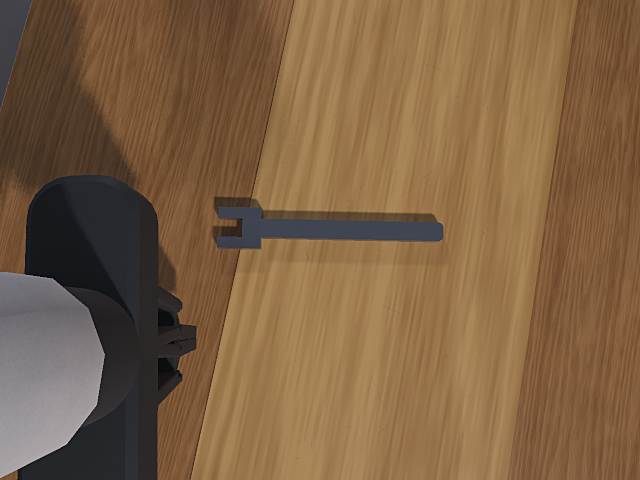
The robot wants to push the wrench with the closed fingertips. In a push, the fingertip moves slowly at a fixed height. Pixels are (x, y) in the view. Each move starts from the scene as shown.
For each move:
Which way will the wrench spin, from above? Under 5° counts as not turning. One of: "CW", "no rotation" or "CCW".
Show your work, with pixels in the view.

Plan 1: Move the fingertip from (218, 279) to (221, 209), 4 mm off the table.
Center of mass: (319, 230)
Looking along the push, its line passes 73 mm left of the center of mass.
Pushing on the left turns it clockwise.
Answer: CW

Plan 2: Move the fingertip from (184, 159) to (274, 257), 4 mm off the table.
Center of mass: (319, 230)
Looking along the push, its line passes 38 mm right of the center of mass.
Pushing on the right turns it counterclockwise.
Answer: CCW

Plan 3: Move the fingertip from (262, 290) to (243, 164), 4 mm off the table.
Center of mass: (319, 230)
Looking along the push, its line passes 48 mm left of the center of mass.
Pushing on the left turns it clockwise.
Answer: CW

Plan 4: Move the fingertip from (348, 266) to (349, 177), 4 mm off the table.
Center of mass: (319, 230)
Looking along the push, its line passes 21 mm right of the center of mass.
Pushing on the right turns it counterclockwise.
Answer: CCW

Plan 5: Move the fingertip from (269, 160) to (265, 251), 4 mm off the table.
Center of mass: (319, 230)
Looking along the push, its line passes 39 mm right of the center of mass.
Pushing on the right turns it counterclockwise.
Answer: CCW

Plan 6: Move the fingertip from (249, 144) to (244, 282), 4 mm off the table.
Center of mass: (319, 230)
Looking along the push, its line passes 54 mm right of the center of mass.
Pushing on the right turns it counterclockwise.
Answer: CCW

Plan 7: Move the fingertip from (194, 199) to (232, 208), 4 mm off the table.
Center of mass: (319, 230)
The line of the push goes through the center of mass.
That leaves almost no lever to turn it.
Answer: no rotation

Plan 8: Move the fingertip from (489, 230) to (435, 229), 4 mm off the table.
Center of mass: (319, 230)
Looking along the push, its line passes 2 mm right of the center of mass.
That leaves almost no lever to turn it.
Answer: no rotation
